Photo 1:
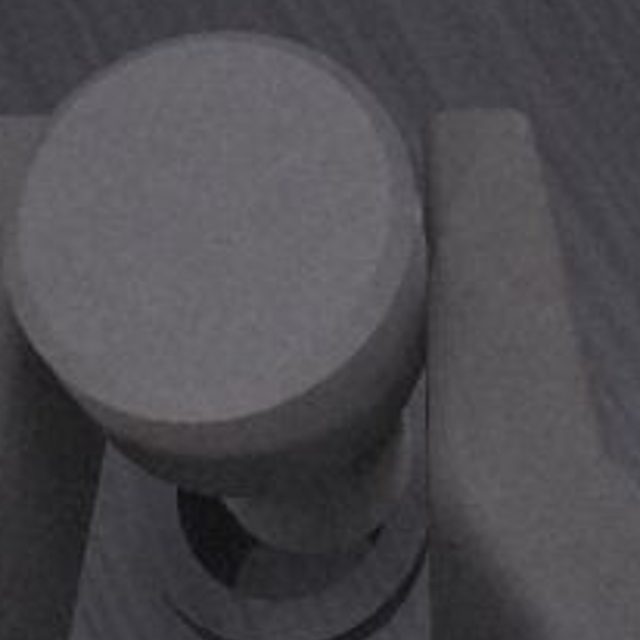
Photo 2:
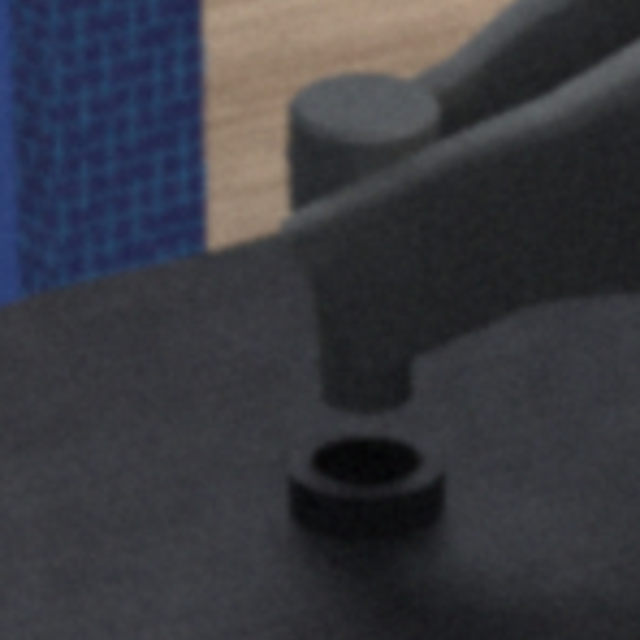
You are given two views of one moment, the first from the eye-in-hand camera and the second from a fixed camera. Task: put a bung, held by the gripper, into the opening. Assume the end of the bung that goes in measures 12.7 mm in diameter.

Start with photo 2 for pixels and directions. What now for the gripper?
Tilt the bung's upper end 4° away from the camera, pivoting on its tip. Shift the bung 2.4 mm toward the camera. Then guide it straight in.

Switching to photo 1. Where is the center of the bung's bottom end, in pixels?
(314, 452)

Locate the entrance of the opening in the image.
(283, 489)

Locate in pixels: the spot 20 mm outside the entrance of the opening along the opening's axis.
(258, 398)

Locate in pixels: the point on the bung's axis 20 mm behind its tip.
(267, 347)

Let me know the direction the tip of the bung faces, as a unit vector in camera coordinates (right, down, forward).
[0.07, 0.53, 0.85]

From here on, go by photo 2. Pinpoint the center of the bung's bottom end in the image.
(365, 389)

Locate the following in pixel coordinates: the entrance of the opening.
(366, 461)

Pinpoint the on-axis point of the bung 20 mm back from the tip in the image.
(363, 243)

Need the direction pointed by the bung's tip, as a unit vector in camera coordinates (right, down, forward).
[-0.01, 0.90, 0.44]

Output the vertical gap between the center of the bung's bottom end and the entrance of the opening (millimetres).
8.3

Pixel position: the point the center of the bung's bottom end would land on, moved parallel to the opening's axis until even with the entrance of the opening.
(365, 452)

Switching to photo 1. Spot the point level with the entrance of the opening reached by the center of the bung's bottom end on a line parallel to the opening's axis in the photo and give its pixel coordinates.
(321, 487)
